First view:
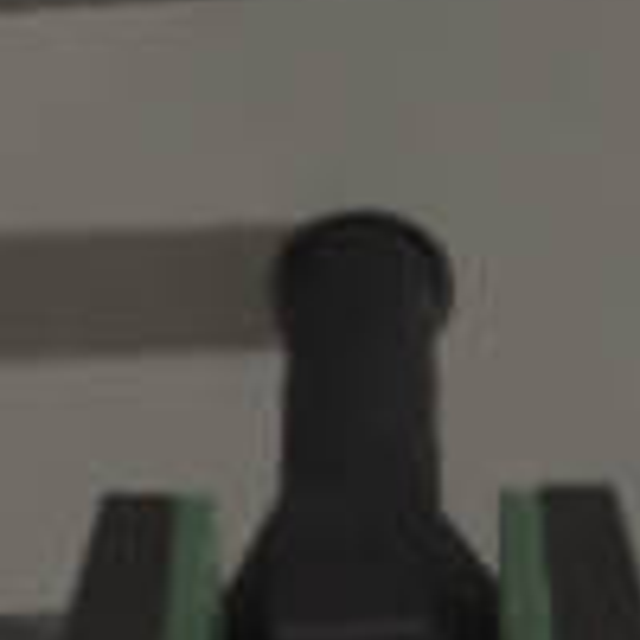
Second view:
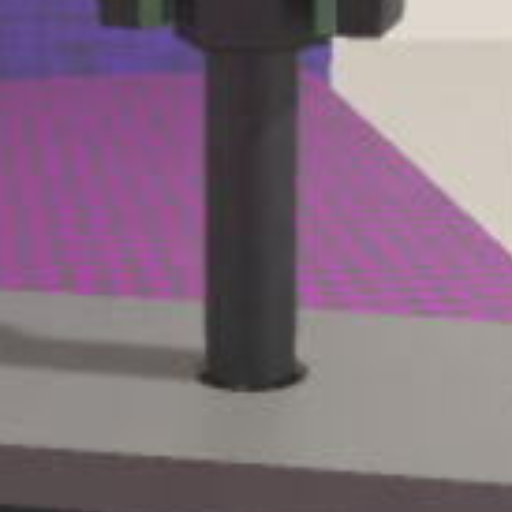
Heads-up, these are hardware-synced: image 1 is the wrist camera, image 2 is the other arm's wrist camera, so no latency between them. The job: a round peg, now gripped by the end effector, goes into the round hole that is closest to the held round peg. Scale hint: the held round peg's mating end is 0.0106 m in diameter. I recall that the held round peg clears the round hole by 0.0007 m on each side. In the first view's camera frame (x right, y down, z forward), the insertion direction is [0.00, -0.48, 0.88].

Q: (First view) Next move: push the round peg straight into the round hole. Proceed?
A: Yes. It's lined up and straight, so push it straight in.
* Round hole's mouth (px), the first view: (360, 290)
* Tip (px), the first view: (360, 286)
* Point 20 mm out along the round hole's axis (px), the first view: (362, 437)
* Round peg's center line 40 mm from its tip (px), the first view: (360, 607)
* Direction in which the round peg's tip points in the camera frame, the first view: [0.00, -0.48, 0.88]
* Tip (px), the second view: (250, 368)
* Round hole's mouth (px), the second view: (249, 370)
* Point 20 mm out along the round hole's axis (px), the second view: (250, 203)
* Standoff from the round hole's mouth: 0.2 mm
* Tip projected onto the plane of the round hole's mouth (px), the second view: (250, 369)
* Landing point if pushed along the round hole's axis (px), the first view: (360, 285)
